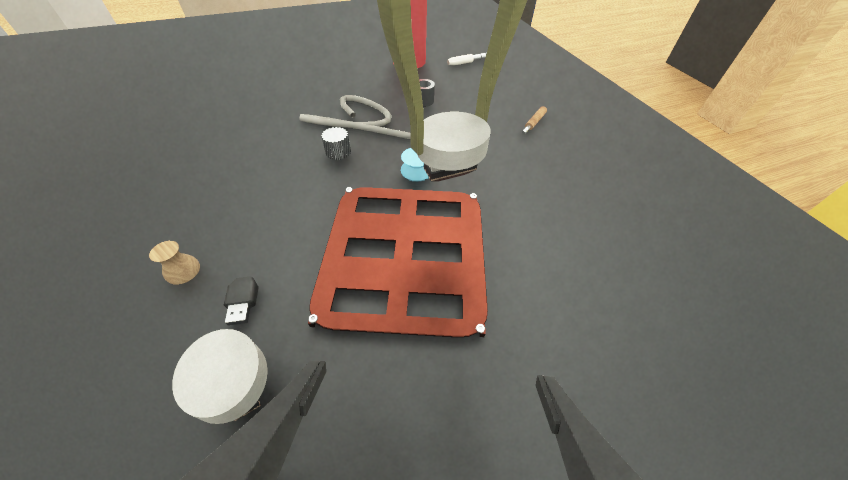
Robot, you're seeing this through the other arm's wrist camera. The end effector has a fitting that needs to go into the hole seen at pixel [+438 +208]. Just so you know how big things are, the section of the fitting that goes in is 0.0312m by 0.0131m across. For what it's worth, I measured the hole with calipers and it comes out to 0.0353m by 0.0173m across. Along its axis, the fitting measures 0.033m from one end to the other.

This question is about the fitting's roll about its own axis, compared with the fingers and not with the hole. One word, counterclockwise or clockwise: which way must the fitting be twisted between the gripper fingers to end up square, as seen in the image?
counterclockwise
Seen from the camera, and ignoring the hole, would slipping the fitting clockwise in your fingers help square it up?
No
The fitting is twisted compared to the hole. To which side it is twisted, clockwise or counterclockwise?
Counterclockwise
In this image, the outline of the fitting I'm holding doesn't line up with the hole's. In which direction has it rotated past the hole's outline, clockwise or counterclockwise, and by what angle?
Counterclockwise, 24°.
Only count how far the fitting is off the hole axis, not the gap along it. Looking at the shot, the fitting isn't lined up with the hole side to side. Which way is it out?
Right
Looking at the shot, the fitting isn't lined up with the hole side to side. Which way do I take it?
Left
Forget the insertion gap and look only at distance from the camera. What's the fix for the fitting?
Move it away from the camera.
